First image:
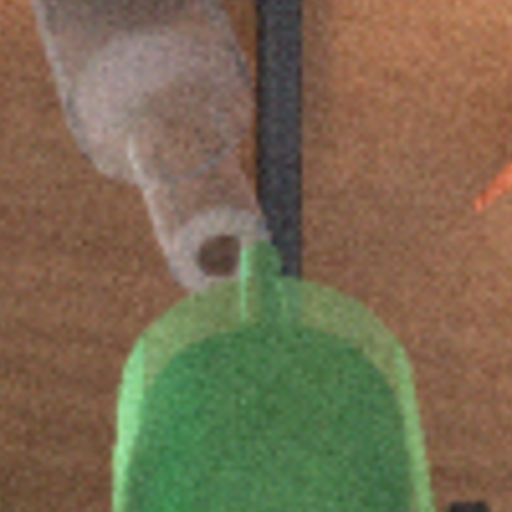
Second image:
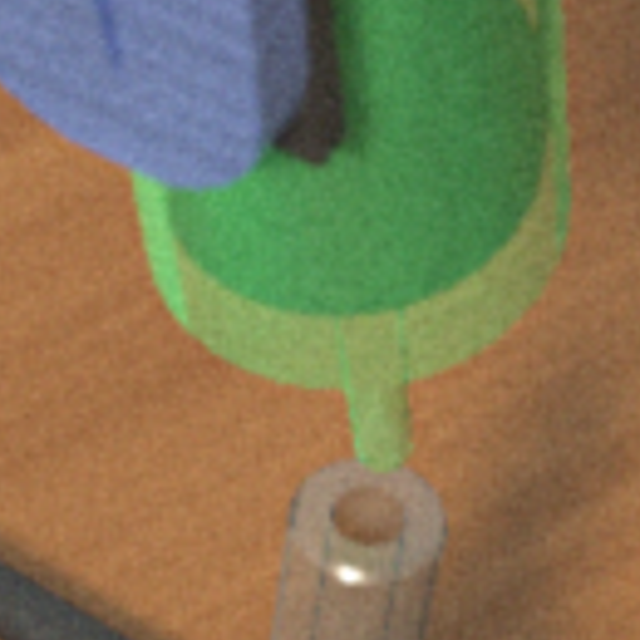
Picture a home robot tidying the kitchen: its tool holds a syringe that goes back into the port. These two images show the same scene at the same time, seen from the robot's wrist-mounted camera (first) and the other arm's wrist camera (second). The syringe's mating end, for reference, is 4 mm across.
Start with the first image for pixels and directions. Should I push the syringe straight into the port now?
Not yet. Swing the syringe's tail end 9 degrees right and 8 degrees away from the camera, pivoting on its tip. Move the syringe 2.9 mm left. Then push it straight in.
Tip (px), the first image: (259, 257)
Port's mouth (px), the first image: (221, 255)
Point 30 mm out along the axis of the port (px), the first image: (307, 472)
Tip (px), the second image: (384, 448)
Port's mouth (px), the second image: (369, 515)
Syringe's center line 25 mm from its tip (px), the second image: (352, 185)
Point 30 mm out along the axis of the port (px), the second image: (430, 146)
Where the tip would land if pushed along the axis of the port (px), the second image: (379, 477)
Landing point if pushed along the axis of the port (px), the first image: (252, 241)
